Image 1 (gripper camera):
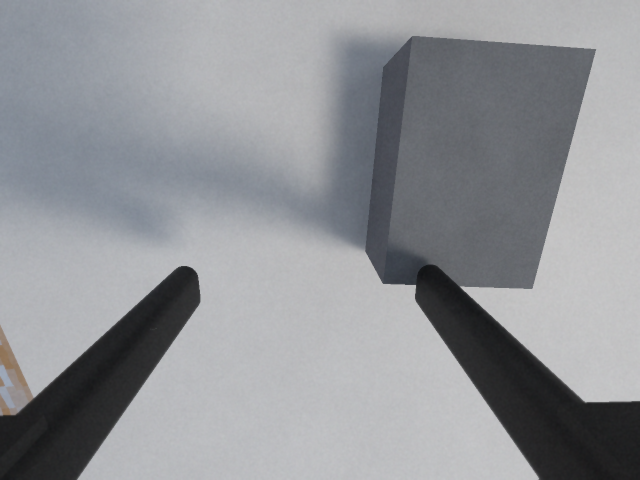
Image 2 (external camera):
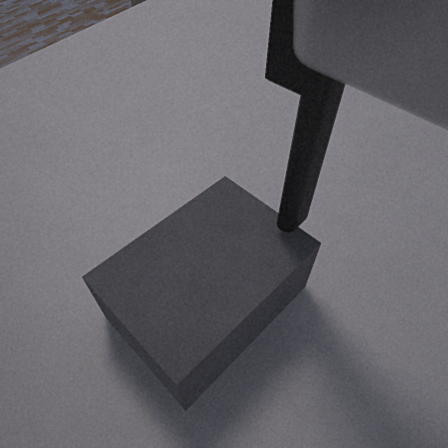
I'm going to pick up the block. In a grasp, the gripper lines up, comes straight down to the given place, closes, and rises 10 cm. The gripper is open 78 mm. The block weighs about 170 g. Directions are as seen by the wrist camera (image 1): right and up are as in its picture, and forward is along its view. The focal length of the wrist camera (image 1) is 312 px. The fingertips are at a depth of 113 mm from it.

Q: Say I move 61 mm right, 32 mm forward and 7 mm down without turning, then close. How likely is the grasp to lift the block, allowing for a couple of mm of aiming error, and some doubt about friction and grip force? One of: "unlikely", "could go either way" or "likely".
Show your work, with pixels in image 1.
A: Open fingertips: [360, 293] and [526, 291]
Their height above the table: 18 mm
Way in: clear.
Between the pads: nothing. They close 3 mm to the side of it.
Answer: unlikely
